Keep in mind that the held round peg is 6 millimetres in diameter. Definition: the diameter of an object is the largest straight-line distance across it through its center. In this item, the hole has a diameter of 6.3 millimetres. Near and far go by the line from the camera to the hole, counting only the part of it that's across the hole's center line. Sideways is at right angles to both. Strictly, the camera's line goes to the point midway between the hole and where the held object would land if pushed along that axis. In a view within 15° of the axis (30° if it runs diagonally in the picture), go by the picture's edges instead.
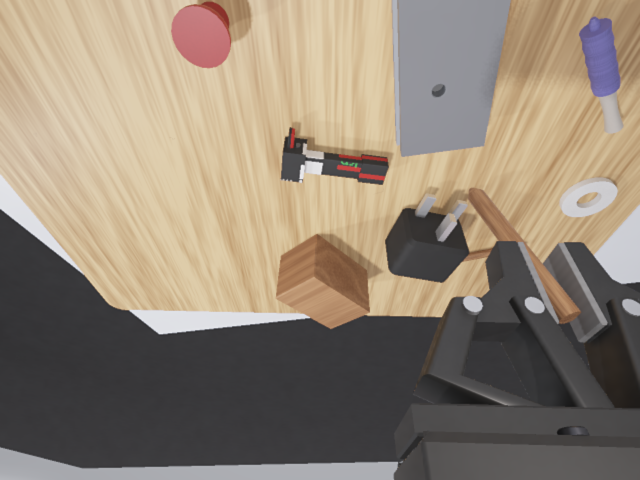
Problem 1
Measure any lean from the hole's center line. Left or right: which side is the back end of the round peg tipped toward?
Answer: Right

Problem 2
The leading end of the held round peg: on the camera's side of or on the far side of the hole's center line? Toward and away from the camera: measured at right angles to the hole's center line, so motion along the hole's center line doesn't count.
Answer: Far side

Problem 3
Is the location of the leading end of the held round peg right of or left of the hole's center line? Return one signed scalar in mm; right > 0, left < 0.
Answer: -2

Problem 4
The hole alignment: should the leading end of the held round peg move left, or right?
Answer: Right

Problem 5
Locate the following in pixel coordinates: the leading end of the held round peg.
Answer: (471,189)

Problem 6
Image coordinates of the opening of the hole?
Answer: (439,91)

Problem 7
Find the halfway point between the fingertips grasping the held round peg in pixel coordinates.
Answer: (532,252)

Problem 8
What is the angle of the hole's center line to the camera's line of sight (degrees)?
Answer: 30 degrees

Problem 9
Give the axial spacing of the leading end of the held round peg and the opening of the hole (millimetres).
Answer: 63 mm

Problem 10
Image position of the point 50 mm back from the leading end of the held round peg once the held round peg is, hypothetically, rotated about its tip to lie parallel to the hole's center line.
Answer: (516,309)

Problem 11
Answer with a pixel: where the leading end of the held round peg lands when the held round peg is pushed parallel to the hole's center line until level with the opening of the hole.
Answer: (438,102)
